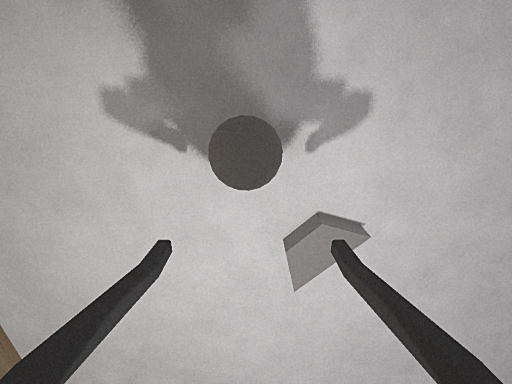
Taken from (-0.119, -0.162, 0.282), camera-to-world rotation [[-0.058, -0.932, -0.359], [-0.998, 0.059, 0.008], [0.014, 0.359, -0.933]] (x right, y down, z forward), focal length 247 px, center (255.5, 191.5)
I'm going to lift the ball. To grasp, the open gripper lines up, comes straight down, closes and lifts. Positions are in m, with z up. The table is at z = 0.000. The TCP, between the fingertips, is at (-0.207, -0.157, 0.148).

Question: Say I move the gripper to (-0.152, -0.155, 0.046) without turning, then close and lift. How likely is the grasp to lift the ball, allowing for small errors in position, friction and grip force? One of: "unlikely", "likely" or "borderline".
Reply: borderline

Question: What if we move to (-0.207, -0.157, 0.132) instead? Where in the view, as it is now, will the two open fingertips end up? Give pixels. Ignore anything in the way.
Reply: (179, 233) and (324, 233)

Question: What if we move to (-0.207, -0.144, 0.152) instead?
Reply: (150, 250) and (312, 250)

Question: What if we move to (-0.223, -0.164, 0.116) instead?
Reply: (197, 240) and (326, 240)

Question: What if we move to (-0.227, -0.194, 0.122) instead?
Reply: (236, 246) and (368, 246)
